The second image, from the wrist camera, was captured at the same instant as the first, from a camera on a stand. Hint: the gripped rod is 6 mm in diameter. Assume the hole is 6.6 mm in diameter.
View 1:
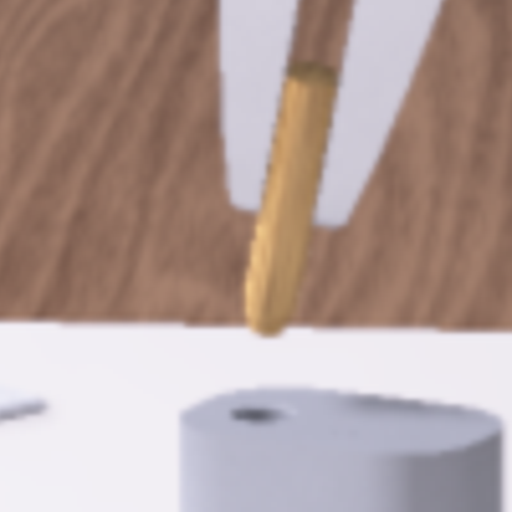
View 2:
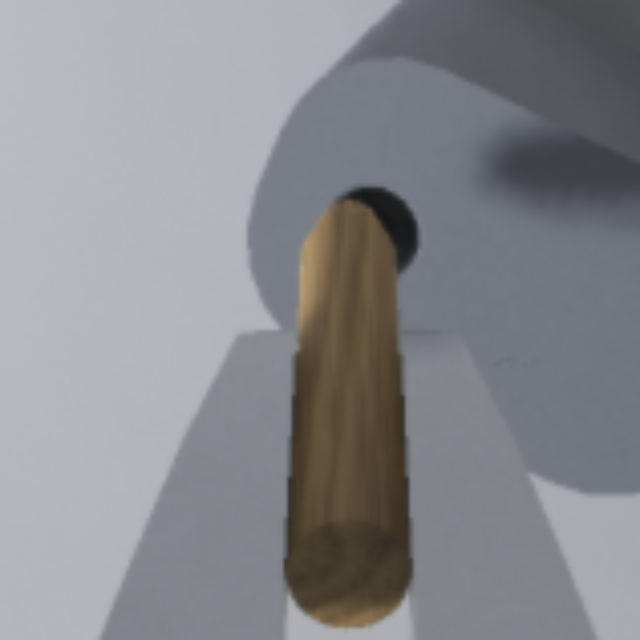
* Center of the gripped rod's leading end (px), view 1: [266, 329]
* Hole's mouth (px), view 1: [263, 413]
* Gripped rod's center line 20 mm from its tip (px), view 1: [296, 166]
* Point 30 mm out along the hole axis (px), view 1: [260, 142]
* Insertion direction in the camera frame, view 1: [0.01, 0.95, 0.32]
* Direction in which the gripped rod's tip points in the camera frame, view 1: [-0.16, 0.82, 0.55]
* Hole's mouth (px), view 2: [372, 235]
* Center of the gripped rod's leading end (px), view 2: [348, 227]
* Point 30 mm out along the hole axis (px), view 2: [265, 405]
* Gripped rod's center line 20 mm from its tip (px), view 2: [348, 425]
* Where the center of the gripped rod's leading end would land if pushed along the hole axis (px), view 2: [373, 190]
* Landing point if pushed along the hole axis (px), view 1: [267, 406]

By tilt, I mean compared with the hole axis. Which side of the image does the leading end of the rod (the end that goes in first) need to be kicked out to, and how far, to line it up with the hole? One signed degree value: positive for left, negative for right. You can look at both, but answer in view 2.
-11°

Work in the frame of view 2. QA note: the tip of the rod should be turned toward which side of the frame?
Right

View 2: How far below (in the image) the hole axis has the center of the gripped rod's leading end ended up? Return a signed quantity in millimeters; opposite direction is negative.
-3

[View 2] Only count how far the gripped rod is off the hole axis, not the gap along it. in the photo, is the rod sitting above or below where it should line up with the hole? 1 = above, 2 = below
1

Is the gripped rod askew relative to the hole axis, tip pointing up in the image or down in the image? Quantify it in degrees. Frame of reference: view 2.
14° up

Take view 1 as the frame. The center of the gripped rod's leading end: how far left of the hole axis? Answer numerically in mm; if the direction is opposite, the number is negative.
0

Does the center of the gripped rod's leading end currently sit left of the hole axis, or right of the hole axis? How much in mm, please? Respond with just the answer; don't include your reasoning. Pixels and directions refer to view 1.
0 mm
